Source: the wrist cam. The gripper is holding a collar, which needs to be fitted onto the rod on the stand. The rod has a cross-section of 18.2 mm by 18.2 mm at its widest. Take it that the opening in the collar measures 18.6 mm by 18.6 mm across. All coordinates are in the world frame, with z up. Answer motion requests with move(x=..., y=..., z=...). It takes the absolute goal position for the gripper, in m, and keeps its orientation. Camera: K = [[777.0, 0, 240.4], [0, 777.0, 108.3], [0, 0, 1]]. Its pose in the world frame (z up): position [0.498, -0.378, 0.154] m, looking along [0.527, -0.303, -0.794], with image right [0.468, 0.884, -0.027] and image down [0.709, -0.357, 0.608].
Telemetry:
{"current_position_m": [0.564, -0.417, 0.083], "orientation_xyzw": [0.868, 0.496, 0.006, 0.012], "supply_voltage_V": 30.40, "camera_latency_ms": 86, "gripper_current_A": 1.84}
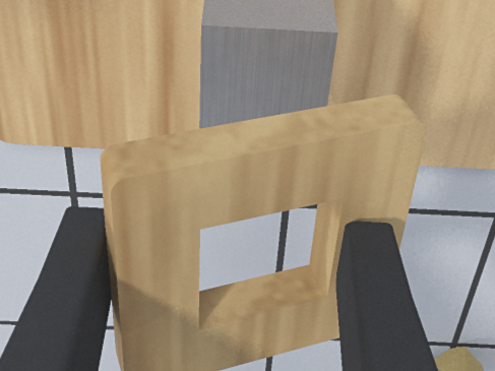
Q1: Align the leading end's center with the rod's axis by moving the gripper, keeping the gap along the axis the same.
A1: move(x=0.553, y=-0.410, z=0.083)
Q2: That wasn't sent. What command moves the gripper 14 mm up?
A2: move(x=0.564, y=-0.417, z=0.097)
